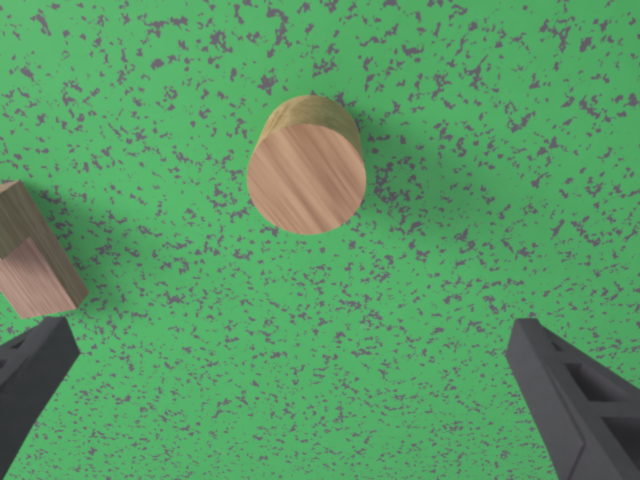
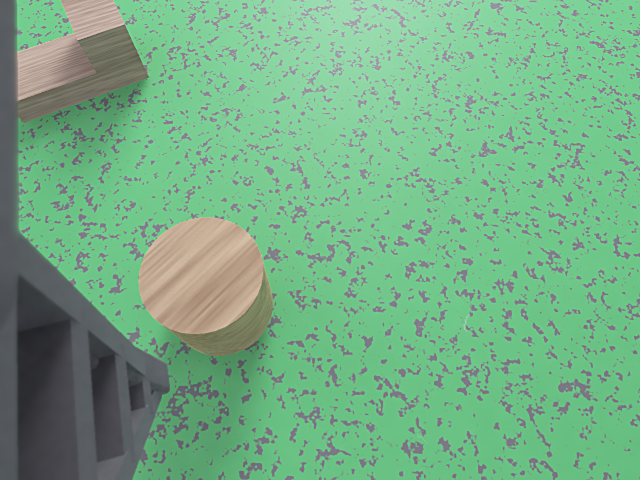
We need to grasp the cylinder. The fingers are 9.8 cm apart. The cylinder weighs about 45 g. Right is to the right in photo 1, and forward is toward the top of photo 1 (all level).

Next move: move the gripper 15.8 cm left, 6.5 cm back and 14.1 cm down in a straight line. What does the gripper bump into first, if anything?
The stepped block
